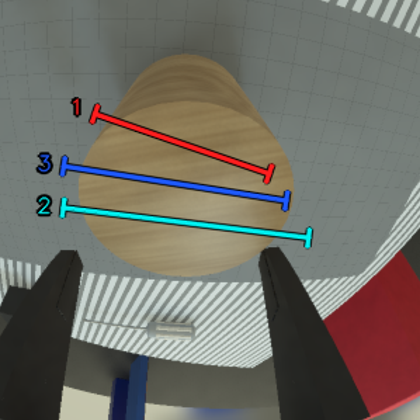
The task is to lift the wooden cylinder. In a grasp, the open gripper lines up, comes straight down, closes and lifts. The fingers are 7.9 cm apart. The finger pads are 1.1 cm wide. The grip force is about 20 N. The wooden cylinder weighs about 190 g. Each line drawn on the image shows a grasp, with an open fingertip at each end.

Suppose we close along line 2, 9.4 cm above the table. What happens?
The fingers miss it, and close on air.
